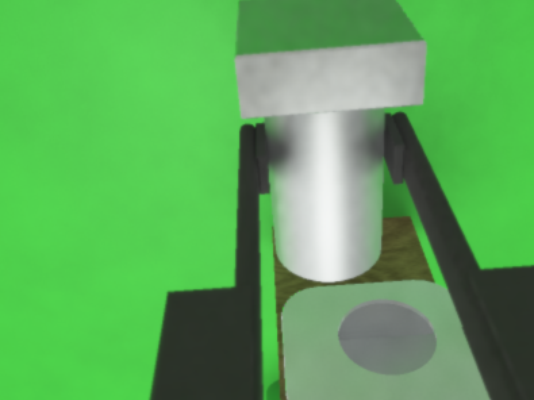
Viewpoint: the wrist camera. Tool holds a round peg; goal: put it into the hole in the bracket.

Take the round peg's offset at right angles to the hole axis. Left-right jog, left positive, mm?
-17.6 mm
